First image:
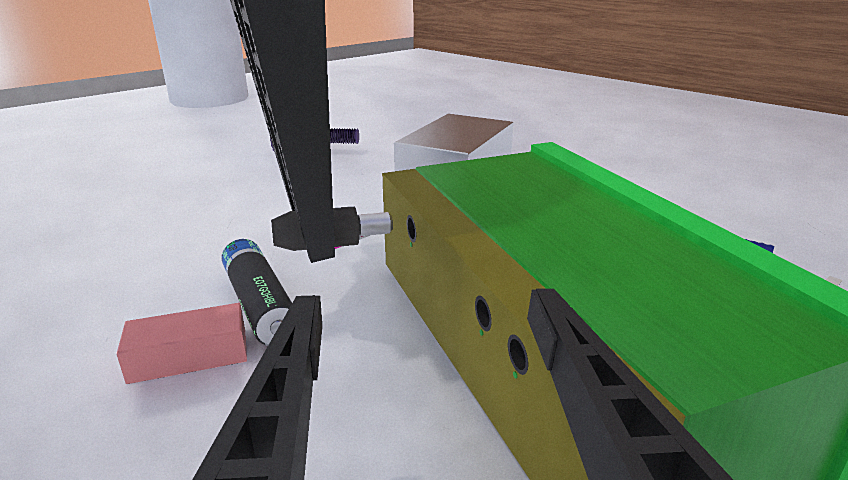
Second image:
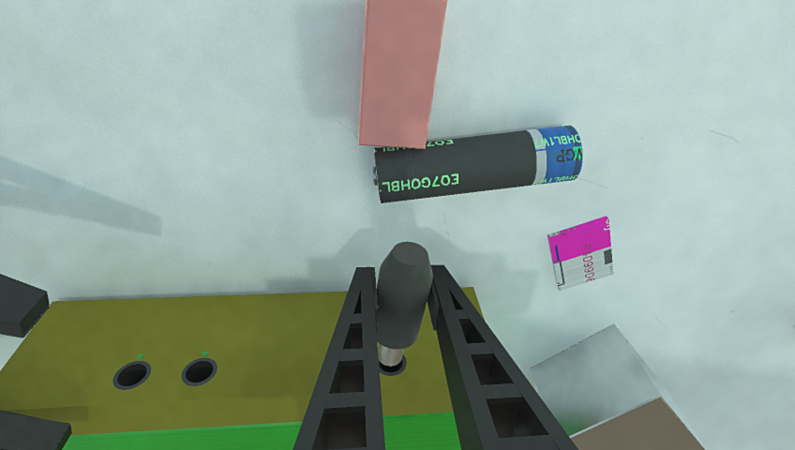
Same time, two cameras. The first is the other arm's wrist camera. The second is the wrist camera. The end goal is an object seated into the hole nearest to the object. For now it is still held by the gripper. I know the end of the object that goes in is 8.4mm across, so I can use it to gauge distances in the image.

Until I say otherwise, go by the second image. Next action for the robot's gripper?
Swing the object's back end 5.7° to the left, pivoting on its leading end. Shift the object 0.6 mm to the right and 4.8 mm further from the camera. Then guide it straight in.
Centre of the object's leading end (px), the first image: (391, 222)
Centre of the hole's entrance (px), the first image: (411, 228)
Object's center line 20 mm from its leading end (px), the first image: (340, 226)
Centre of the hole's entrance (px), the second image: (390, 362)
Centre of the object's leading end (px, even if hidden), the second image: (389, 357)
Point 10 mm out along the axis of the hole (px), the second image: (391, 343)
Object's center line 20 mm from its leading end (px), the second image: (397, 316)
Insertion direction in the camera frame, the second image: [-0.04, 0.82, 0.57]
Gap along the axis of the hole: 8.6 mm
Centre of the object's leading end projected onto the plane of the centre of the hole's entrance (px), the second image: (388, 373)
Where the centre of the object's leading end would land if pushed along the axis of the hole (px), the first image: (412, 219)
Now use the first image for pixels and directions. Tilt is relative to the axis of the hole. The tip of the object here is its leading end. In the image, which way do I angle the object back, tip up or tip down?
Tip up
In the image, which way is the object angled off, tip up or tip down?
Tip down
